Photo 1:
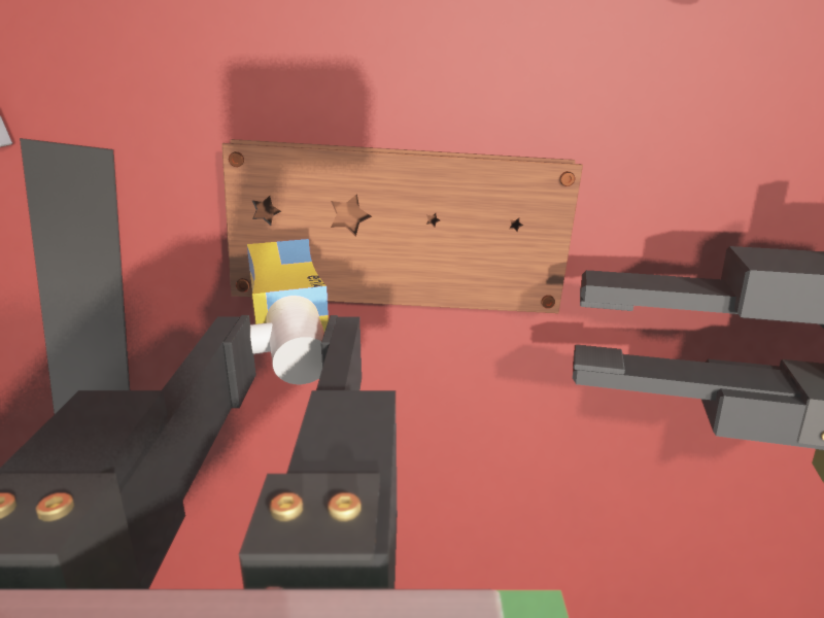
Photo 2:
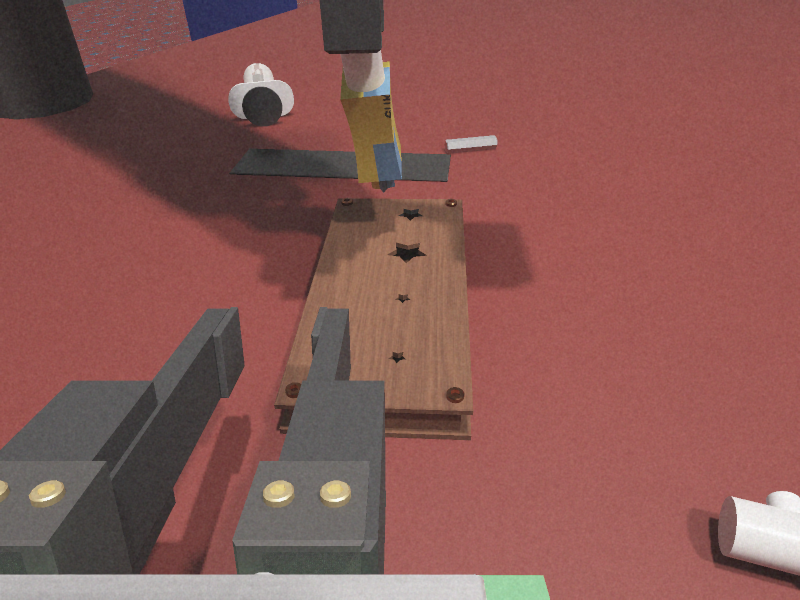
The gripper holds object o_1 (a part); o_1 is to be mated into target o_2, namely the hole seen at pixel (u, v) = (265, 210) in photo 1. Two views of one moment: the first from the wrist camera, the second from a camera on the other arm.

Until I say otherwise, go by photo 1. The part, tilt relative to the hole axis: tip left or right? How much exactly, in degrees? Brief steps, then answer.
Tip at (277, 253)
50 mm back along its center line: (291, 313)
If it were straight, that would be at (242, 303)
The difference has a component of 46.2 px right
At about 3.34 px/mm, that's 46.2 / 3.34 = 13.8 mm
Its rear end leans asin(13.8 / 50) = 16° that way, so its tip points left
Final answer: 16° left
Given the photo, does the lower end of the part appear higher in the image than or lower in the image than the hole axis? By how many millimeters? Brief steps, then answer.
Tip at (277, 253), hole at (265, 210)
Gap along the axis ≈ 19.1 mm
Pushed straight in, it lands at (287, 239)
Its miss has a component of 29.2 px down in the image
Scale that way ≈ 2.46 px/mm
Offset = 29.2 / 2.46 = 11.9 mm
Final answer: 11.9 mm lower
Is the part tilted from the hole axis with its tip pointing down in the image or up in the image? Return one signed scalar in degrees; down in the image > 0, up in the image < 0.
-5
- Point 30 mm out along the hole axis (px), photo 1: (245, 230)
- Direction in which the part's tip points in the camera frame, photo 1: [-0.28, -0.44, 0.85]
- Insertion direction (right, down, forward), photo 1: [0.00, -0.38, 0.93]
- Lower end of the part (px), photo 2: (383, 185)
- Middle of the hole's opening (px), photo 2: (410, 213)
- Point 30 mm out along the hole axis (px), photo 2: (410, 154)
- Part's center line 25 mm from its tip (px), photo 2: (375, 139)
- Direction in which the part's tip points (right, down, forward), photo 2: [0.11, 0.59, 0.80]
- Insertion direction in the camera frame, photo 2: [0.02, 0.79, 0.61]
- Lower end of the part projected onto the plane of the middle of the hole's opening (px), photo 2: (385, 222)
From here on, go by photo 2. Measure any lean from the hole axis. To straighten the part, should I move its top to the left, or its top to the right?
Top to the right
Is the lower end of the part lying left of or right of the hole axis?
Left
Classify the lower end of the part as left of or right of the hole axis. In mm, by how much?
12.0 mm left
